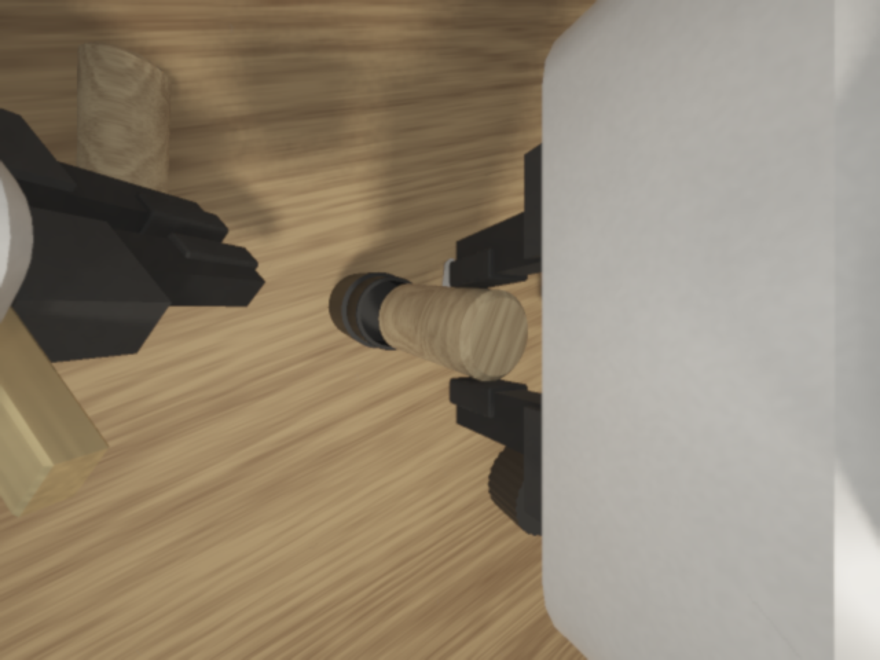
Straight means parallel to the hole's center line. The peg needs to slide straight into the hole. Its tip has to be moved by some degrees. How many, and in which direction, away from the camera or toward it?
8 degrees, away from the camera.
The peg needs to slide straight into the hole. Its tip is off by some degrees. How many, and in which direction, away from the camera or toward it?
8 degrees, toward the camera.
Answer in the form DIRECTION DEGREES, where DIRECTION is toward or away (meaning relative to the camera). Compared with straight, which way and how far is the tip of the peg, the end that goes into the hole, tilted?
toward 8
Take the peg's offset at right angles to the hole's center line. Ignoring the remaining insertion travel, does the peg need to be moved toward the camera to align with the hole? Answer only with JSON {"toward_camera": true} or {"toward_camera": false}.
{"toward_camera": true}
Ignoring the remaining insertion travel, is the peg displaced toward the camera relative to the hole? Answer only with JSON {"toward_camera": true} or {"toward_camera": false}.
{"toward_camera": false}
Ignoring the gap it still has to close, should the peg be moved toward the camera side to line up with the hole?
Yes
